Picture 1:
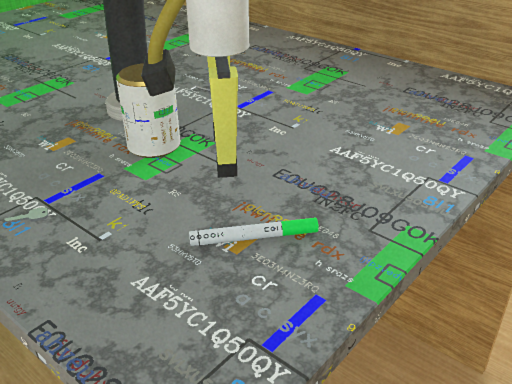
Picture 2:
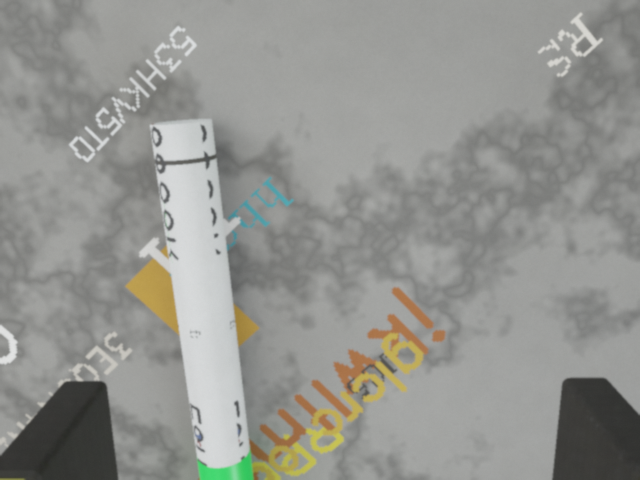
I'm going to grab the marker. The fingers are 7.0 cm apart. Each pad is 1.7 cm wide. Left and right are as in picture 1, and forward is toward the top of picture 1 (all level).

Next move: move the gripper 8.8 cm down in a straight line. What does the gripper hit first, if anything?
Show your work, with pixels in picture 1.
Path of the gripper's tip: (225, 156) to (228, 223)
Height above the table: 8.4 cm to -0.4 cm
After 6.9 cm, a finger hits the marker at (221, 229).
Answer: The marker
